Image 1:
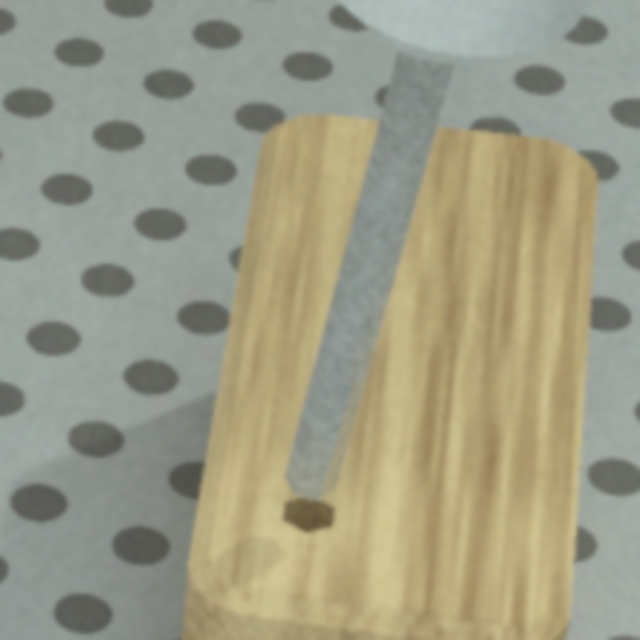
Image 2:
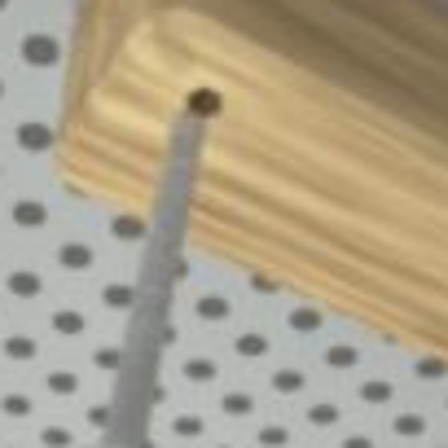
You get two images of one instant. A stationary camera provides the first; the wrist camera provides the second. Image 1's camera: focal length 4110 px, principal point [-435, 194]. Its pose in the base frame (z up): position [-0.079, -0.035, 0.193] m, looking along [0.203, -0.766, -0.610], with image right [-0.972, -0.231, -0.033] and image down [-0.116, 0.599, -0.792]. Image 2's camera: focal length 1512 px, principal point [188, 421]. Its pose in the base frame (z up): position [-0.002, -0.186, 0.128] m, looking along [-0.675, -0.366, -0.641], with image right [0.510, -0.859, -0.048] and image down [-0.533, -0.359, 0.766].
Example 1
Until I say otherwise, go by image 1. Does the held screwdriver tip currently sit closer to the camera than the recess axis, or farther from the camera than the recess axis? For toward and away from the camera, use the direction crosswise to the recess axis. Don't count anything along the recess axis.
closer

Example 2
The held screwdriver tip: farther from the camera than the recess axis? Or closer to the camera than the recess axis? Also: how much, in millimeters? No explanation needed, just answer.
1 mm closer

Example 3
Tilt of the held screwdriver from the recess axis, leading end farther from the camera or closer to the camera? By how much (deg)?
2.4° farther

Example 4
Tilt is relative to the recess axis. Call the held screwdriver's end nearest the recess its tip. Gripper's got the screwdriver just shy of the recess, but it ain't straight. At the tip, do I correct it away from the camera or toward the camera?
Toward

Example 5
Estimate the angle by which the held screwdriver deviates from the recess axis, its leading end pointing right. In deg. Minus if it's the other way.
-6.7

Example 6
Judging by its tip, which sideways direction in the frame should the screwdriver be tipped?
Right

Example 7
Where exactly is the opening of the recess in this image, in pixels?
[308, 514]

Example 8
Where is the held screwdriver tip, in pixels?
[309, 485]

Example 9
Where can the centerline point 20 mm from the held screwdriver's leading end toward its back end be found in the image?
[377, 237]

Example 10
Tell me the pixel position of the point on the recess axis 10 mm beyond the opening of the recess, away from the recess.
[321, 388]

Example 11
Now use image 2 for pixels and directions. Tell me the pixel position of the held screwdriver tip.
[188, 121]

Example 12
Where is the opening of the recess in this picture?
[204, 102]

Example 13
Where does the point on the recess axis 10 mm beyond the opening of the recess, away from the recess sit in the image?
[199, 179]

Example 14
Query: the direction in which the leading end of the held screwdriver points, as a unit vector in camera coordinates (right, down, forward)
[0.14, -0.81, 0.57]

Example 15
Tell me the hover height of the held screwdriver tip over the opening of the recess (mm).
4

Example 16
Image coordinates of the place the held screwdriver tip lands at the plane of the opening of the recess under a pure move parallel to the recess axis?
[190, 94]

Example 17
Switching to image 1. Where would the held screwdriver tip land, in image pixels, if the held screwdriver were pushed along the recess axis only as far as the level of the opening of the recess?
[304, 530]

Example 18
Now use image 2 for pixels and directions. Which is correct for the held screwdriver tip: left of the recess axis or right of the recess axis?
left

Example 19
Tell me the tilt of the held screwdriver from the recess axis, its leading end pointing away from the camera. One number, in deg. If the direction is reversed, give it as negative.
-5.0

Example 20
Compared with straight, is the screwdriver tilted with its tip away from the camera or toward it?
It's tilted with its tip toward the camera.
